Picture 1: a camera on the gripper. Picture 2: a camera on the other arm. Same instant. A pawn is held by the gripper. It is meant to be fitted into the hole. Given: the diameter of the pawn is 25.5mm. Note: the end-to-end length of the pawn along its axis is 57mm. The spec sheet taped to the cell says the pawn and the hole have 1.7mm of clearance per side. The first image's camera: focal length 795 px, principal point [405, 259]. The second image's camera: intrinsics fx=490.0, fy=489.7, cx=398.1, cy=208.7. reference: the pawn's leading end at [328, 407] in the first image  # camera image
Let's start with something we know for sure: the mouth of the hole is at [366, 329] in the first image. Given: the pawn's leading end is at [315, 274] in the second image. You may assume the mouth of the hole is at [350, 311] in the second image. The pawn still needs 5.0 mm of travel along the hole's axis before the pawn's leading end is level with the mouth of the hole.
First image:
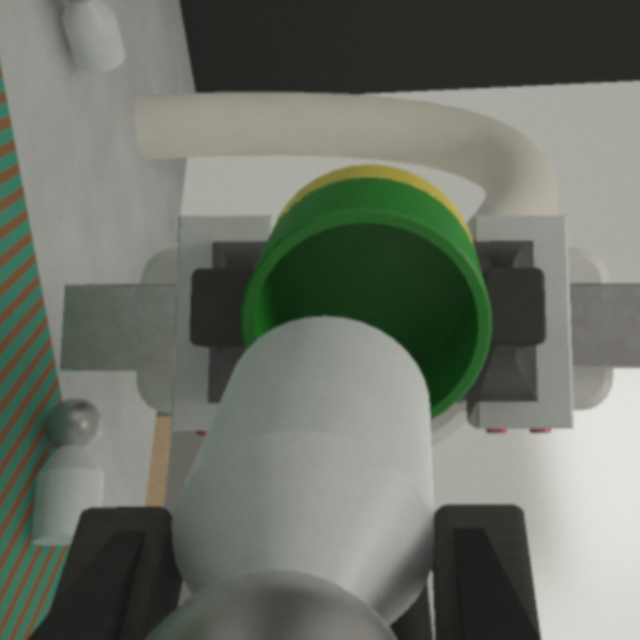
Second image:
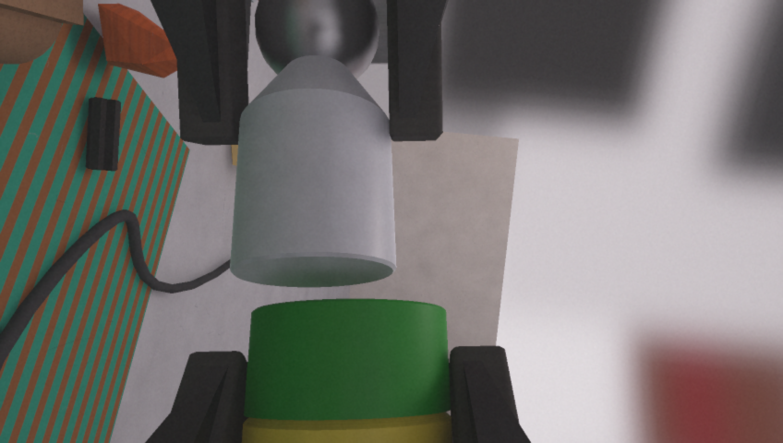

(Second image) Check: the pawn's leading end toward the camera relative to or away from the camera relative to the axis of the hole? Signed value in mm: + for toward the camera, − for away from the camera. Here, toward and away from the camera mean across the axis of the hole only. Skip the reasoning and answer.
7.7
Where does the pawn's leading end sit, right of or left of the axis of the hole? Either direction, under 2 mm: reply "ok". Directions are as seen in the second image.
left
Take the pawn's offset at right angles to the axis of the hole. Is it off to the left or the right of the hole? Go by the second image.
left
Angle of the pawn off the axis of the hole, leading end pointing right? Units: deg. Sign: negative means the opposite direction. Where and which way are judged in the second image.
1
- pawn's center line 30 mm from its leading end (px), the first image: [297, 578]
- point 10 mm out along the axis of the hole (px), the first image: [364, 366]
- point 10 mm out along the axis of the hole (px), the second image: [351, 254]
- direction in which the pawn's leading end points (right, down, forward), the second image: [0.04, 0.95, -0.32]
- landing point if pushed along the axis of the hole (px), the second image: [314, 306]
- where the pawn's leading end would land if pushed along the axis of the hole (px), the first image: [331, 387]
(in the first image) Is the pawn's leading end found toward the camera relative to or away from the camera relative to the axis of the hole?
away
